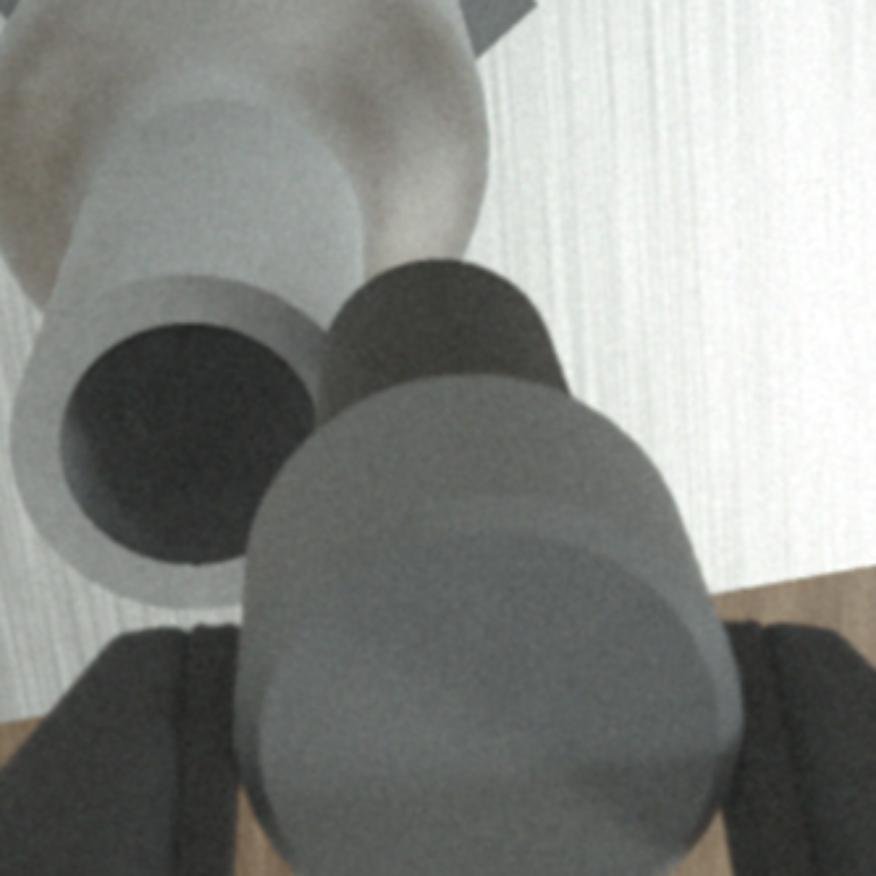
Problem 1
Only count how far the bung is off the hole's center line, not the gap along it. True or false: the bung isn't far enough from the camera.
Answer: True
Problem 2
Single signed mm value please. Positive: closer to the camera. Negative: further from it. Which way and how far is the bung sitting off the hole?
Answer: 5.2
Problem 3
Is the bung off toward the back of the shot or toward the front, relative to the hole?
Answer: Toward the front
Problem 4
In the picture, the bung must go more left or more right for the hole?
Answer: More left
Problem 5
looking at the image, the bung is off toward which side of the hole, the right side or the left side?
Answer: the right side
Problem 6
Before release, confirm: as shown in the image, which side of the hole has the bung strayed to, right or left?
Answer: Right
